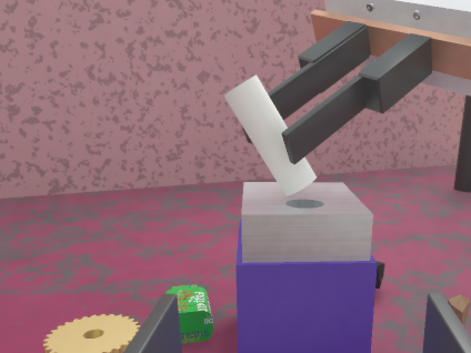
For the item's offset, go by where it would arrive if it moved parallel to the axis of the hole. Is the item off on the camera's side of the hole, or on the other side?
the other side
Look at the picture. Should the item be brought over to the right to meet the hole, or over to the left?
right
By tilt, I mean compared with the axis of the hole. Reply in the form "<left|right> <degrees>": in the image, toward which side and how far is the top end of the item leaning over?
left 32
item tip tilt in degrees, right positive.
32
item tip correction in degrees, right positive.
-32
